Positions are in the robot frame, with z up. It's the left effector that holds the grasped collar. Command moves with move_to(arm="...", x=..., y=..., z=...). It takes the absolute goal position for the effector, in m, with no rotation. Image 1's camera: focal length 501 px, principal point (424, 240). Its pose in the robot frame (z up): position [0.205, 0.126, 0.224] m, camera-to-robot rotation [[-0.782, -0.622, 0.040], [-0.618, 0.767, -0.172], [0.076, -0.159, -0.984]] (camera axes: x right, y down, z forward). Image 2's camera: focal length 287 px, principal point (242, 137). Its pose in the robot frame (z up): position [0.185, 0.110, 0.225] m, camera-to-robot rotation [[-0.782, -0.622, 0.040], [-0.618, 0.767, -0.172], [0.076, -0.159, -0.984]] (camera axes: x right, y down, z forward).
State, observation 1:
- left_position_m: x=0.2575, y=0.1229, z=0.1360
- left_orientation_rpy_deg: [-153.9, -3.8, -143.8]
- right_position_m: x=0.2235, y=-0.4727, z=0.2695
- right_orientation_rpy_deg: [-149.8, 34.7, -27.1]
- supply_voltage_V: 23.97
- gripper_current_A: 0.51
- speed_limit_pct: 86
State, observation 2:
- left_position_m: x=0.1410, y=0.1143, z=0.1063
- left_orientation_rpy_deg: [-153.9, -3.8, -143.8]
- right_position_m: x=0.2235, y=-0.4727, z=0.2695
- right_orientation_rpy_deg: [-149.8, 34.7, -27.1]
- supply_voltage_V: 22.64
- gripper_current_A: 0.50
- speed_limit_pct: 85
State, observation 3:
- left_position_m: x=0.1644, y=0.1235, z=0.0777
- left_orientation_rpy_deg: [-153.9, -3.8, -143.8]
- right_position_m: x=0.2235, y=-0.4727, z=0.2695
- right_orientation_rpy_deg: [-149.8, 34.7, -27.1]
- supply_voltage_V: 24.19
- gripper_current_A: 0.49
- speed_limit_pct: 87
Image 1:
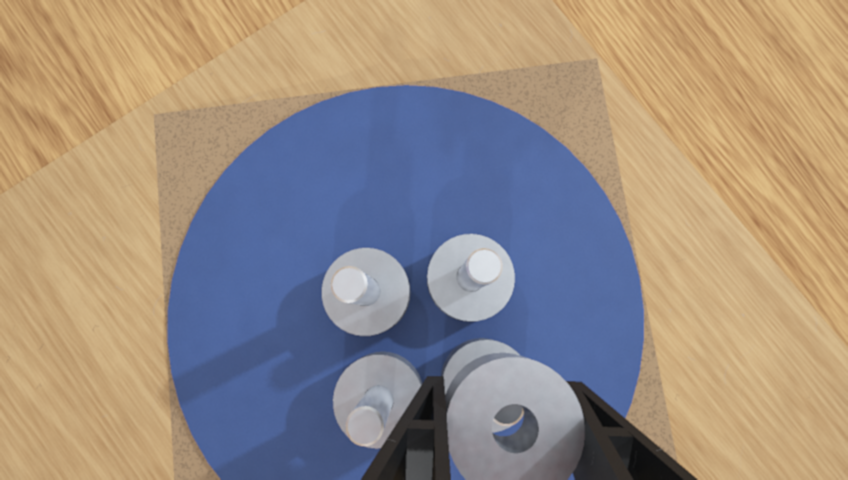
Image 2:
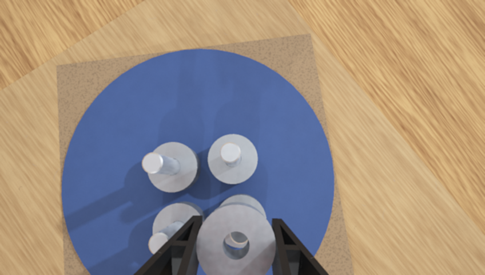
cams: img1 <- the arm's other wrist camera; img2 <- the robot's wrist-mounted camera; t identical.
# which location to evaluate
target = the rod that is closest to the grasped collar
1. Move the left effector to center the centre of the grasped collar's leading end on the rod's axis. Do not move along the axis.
move_to(arm="left", x=0.1637, y=0.1215, z=0.0778)

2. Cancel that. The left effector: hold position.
move_to(arm="left", x=0.1644, y=0.1235, z=0.0777)
